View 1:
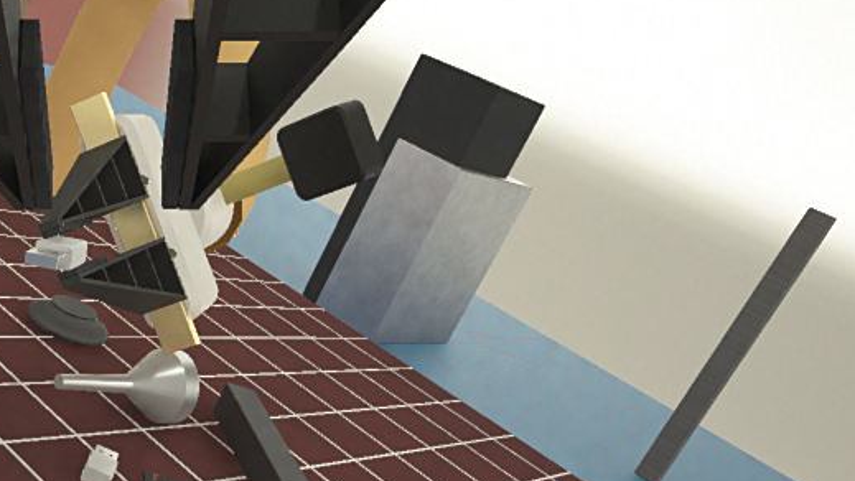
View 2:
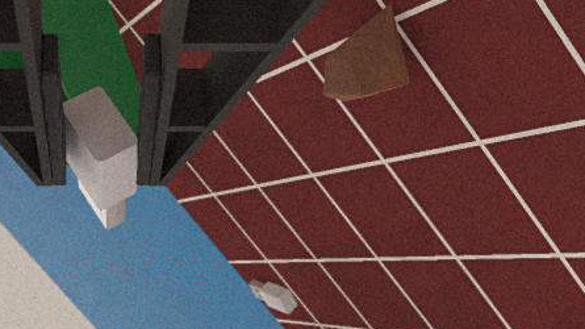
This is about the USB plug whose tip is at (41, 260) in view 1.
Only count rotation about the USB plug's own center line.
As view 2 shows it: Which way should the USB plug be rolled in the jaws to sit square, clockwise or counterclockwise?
clockwise
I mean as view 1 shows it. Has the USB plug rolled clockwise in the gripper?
yes
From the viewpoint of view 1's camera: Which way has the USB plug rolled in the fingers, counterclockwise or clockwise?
clockwise
